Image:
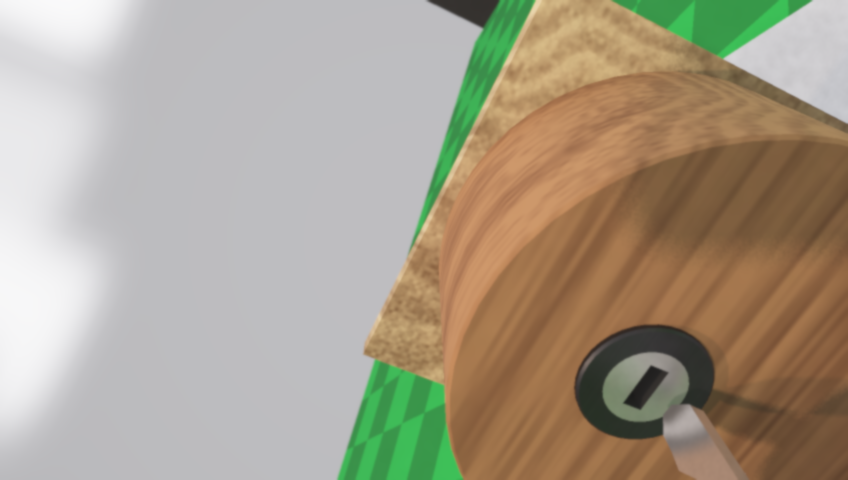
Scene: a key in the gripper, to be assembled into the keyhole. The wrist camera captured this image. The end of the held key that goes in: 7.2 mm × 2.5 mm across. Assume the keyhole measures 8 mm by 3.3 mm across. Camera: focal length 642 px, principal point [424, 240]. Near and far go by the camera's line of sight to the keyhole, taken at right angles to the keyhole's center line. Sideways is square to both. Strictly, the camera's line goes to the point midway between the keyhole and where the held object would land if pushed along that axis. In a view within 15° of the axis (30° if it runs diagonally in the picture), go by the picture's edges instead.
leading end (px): [673, 412]
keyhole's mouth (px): [645, 387]
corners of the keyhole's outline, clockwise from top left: [650, 364], [669, 372], [640, 410], [622, 403]
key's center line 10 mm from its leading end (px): [701, 458]
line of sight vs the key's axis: 43°
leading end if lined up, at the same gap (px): [651, 400]
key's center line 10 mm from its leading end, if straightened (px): [699, 460]
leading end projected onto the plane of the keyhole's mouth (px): [667, 400]
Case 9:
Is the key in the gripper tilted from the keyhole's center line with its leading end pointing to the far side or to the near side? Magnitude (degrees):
1° to the far side
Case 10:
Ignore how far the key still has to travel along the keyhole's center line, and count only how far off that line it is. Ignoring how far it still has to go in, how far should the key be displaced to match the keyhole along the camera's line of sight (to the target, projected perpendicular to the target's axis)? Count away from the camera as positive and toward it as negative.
-3.9 mm
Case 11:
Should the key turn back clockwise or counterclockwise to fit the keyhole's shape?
counterclockwise
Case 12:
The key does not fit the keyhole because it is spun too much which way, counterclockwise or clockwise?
clockwise
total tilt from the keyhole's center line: 2°
